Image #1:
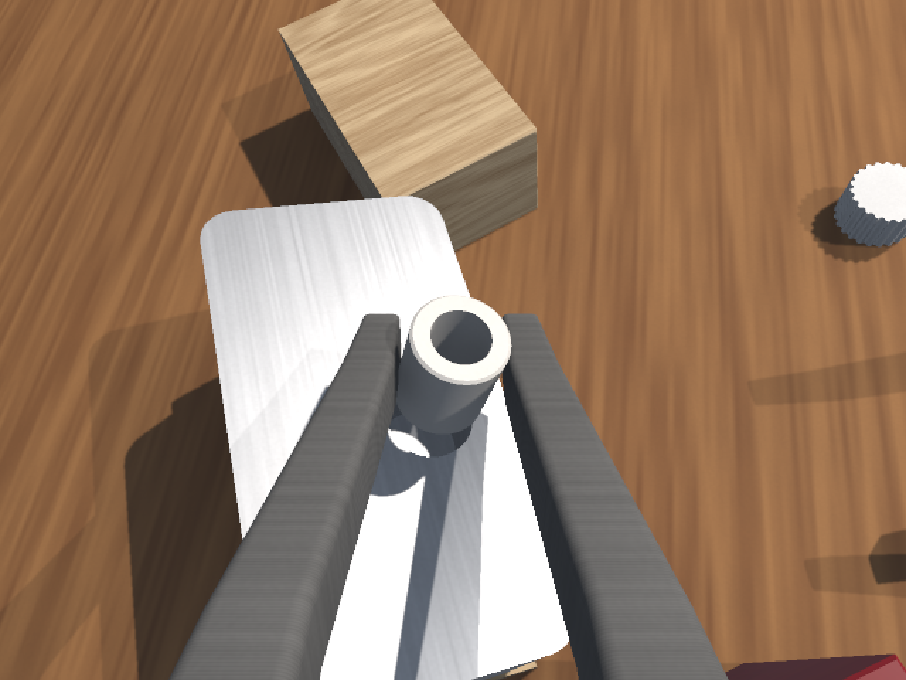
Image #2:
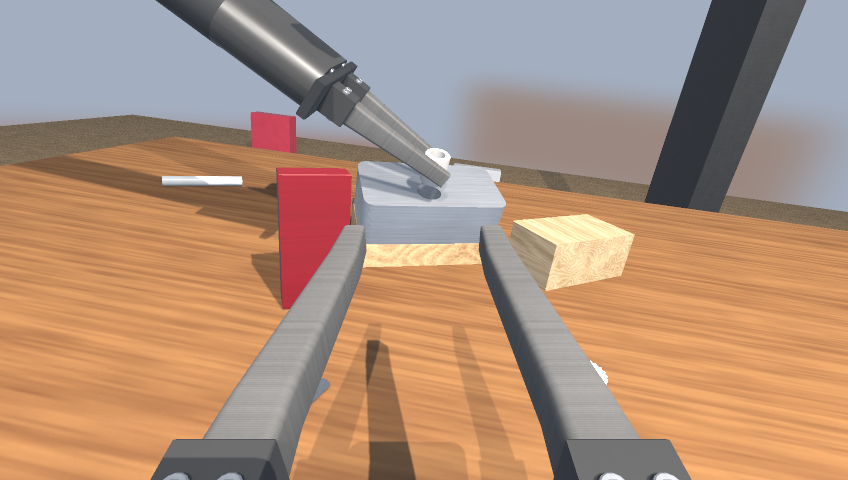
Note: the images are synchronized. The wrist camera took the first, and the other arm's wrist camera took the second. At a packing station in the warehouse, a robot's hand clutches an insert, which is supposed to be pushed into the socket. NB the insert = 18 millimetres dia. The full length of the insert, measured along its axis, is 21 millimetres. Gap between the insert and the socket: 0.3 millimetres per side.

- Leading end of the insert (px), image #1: (439, 392)
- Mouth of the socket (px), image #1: (430, 415)
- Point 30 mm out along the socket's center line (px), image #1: (458, 344)
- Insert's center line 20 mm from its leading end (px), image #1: (459, 341)
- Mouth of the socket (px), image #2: (429, 192)
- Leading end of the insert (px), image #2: (432, 179)
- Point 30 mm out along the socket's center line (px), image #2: (437, 157)
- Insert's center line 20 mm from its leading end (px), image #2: (437, 156)
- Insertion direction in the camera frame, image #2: [-0.19, 0.74, 0.64]
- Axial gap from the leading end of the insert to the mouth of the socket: 11.2 mm
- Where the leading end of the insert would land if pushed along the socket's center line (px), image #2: (429, 192)
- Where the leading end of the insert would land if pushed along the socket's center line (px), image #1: (430, 415)
